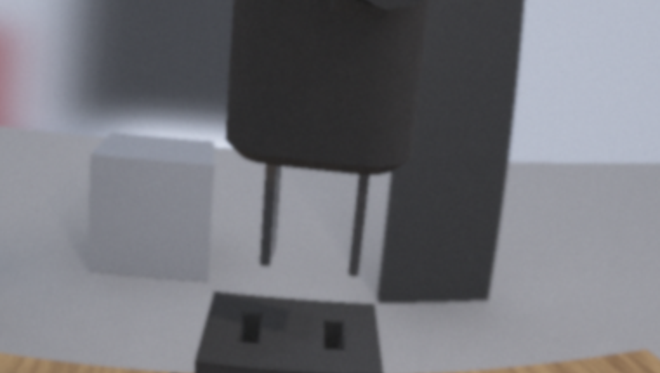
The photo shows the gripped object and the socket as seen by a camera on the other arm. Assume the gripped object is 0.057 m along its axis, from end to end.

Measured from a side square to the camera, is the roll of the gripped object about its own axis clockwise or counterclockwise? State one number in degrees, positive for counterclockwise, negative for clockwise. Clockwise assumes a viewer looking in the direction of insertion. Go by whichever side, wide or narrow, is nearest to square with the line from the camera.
-3

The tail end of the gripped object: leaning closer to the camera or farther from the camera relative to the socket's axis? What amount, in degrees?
2 degrees farther

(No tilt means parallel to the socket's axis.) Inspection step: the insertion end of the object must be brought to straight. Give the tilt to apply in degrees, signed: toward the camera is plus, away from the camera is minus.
-2°

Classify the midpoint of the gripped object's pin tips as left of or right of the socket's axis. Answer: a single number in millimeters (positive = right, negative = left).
2

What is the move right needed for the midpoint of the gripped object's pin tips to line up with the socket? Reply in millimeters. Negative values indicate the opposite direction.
-2

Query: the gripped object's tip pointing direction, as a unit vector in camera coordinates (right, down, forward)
[-0.09, 0.99, 0.15]

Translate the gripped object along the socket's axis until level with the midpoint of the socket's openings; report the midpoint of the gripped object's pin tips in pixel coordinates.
x=305, y=326

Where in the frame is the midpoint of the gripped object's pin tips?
x=310, y=262

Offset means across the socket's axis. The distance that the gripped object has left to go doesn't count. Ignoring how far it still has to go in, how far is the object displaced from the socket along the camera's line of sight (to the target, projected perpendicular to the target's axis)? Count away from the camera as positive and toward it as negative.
+1 mm

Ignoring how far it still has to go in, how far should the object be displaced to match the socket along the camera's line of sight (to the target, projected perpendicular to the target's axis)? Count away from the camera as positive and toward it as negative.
-1 mm

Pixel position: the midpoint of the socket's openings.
x=291, y=330

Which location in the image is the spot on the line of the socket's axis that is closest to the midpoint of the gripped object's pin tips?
x=296, y=266

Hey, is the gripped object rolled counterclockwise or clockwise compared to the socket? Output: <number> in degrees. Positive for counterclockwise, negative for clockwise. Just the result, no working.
-5

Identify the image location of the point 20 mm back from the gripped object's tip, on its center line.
x=321, y=134
